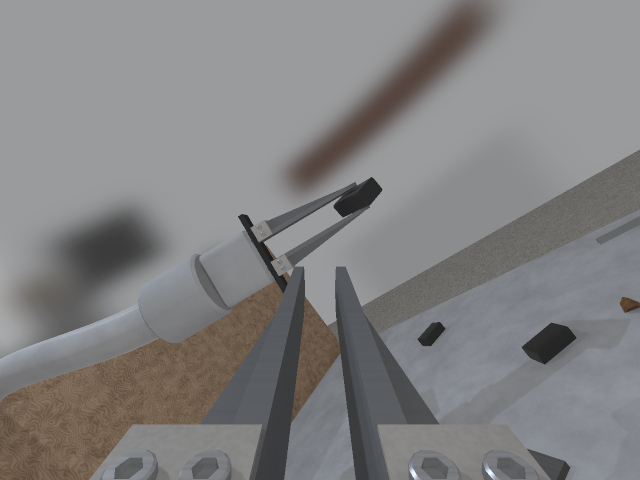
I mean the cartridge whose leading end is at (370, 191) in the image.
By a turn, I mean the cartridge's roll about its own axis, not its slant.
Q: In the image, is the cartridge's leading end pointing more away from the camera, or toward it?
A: toward

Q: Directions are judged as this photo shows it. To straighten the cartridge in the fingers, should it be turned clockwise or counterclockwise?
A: clockwise

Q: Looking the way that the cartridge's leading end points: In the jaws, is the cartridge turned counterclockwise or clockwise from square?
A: clockwise
